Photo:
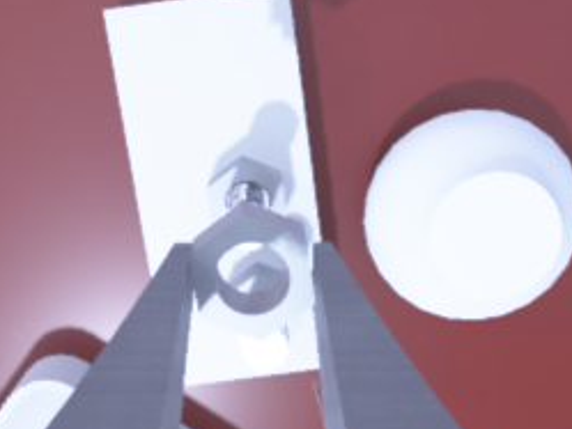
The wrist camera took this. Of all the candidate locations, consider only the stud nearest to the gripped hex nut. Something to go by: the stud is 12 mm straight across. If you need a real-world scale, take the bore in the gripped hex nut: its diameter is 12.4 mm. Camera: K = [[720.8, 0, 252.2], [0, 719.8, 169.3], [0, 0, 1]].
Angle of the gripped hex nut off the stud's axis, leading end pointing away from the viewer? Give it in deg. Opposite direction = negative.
0

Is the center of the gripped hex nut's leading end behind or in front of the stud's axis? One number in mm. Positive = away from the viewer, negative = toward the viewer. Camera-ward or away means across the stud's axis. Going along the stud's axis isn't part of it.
-4.2

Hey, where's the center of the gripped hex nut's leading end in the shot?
[252, 259]

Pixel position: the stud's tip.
[246, 227]

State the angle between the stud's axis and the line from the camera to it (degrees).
16

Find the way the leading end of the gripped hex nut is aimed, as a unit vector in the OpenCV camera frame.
[0.00, -0.20, 0.98]

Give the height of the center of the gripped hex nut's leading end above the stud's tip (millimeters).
34.7

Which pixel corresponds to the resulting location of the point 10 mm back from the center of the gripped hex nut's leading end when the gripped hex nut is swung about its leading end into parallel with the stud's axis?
[252, 279]

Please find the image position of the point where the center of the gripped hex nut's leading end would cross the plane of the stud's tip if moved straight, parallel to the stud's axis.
[252, 209]
